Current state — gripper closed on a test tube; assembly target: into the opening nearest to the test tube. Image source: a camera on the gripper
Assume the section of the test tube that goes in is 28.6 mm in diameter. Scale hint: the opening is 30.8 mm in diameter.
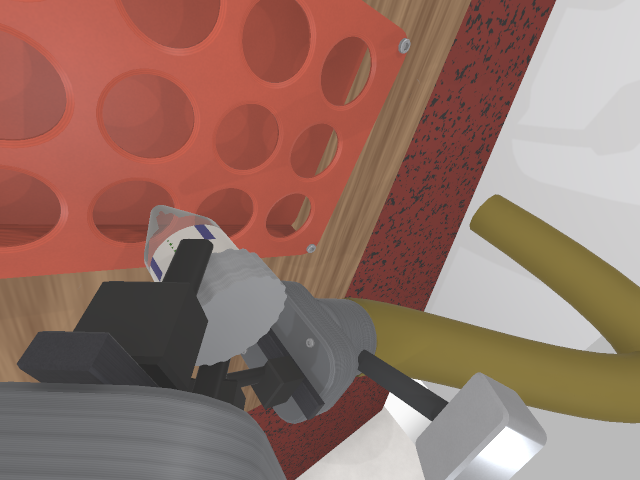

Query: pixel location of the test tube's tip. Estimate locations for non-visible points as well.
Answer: x=159, y=212
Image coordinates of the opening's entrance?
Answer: x=137, y=214
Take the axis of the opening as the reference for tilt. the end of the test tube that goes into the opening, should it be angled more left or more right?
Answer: right
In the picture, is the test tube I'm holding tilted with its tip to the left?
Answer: Yes
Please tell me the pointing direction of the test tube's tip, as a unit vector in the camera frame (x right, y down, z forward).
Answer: [-0.63, -0.56, 0.54]
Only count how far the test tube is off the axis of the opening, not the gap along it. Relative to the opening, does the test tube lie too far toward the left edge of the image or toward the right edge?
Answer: It lies too far toward the right edge.
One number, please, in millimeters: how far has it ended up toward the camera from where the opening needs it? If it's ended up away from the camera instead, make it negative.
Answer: +2.2 mm
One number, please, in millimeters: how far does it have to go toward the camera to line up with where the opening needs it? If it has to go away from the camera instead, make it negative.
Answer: -2.2 mm
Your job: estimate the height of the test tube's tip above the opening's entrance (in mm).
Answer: 7.1
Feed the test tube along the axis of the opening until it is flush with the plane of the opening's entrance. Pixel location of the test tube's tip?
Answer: x=154, y=203
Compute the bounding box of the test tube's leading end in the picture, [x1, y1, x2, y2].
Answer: [150, 204, 168, 219]
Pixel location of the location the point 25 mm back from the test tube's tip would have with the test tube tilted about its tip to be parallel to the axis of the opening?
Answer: x=180, y=249
